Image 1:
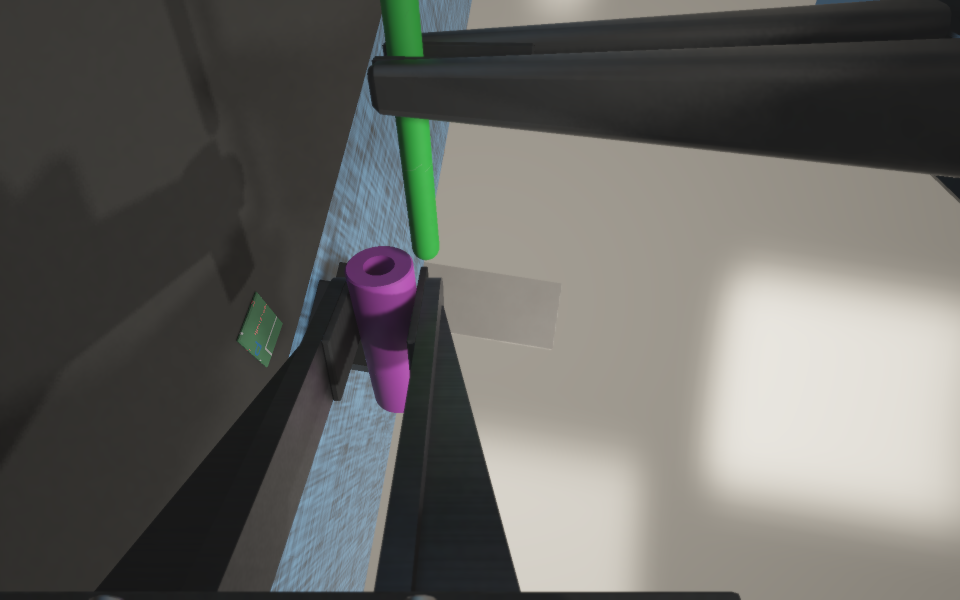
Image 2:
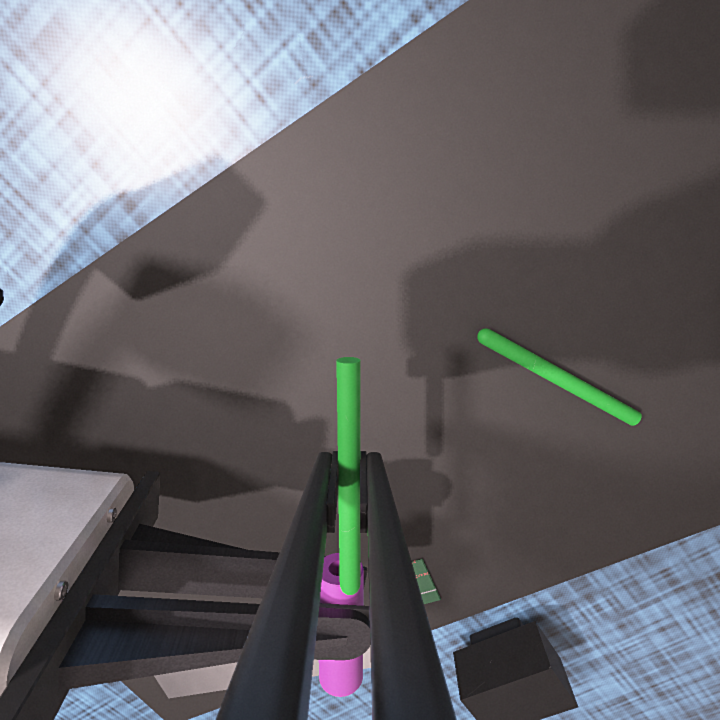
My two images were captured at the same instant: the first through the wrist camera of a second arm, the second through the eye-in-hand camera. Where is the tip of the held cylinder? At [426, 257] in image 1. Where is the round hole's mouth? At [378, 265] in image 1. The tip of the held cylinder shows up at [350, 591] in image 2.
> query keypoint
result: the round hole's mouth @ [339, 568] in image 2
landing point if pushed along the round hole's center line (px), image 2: [350, 592]
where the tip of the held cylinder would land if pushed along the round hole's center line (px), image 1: [427, 257]
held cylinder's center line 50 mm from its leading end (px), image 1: [402, 30]
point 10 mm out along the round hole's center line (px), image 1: [372, 230]
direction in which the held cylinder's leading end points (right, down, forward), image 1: [0.02, 0.74, 0.68]
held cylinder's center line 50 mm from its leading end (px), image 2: [349, 447]
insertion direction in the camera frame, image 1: [0.02, 0.74, 0.68]
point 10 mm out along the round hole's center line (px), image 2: [339, 542]
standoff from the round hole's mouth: 0.2 mm
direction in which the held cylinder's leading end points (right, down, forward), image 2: [0.00, 0.96, 0.28]

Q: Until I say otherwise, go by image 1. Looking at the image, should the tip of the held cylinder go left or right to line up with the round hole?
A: left

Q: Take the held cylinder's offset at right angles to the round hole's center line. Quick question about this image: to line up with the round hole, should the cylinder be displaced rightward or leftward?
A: It should be displaced leftward.

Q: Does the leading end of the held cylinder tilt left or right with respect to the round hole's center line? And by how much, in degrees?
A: 0°

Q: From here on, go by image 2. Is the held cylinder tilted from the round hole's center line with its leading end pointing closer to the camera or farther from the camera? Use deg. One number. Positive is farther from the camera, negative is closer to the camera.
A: 0

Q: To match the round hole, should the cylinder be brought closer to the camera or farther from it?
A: Farther

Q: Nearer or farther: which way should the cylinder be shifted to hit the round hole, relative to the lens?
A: Farther
